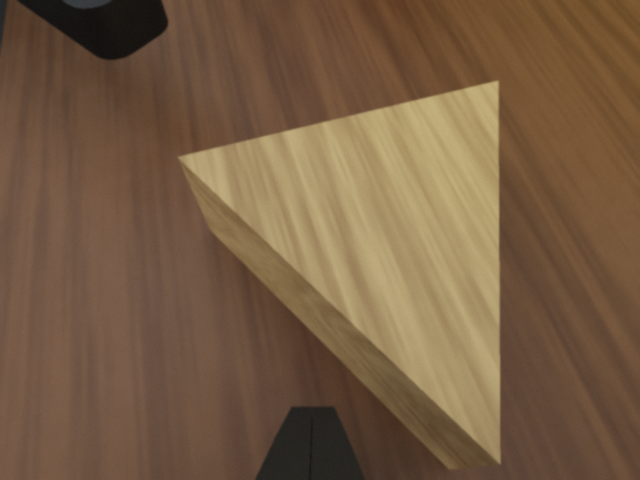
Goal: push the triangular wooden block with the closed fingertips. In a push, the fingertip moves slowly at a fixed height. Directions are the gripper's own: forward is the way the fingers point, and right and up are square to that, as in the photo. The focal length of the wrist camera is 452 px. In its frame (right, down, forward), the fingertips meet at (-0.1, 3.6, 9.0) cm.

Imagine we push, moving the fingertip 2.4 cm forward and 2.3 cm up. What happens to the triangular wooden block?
It slides, and turns clockwise by about 15° (seen from above).
